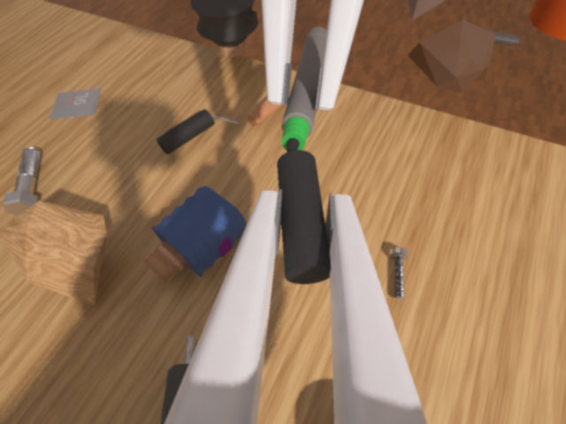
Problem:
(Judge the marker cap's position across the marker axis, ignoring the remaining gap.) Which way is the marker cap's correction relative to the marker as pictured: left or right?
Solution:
Left
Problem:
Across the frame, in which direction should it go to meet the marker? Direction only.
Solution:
left
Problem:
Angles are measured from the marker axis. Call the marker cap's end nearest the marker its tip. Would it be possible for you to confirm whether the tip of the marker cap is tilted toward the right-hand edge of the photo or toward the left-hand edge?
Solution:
It is tilted toward the left-hand edge.
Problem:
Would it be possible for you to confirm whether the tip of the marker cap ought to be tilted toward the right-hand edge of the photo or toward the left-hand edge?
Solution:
It ought to be tilted toward the right-hand edge.
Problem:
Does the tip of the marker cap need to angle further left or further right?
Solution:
Further right
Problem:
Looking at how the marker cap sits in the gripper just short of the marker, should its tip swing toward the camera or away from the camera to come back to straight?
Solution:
Its tip should swing 8° away from the camera.
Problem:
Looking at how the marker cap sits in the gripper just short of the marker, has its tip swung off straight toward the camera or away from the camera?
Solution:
Its tip has swung 8° toward the camera.
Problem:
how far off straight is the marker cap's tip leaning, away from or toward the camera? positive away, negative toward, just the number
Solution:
-8°
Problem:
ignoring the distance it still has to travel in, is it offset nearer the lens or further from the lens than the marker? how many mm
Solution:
further from the lens, 1.4 mm
